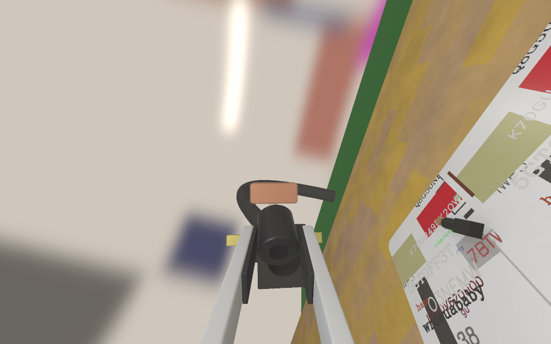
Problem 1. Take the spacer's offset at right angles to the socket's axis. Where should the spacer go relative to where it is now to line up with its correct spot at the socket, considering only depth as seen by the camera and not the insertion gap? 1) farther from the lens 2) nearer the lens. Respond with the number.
1
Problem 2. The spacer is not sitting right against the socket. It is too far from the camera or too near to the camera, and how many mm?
Too near to the camera, by 34.8 mm.
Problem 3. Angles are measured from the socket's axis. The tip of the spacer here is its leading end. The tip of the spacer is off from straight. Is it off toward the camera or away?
toward
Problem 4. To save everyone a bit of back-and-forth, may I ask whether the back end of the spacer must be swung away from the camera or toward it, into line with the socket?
Toward
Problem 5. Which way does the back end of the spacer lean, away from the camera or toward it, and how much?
Away from the camera, 18 degrees.
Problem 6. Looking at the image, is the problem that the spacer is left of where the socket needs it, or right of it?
It's left of it.
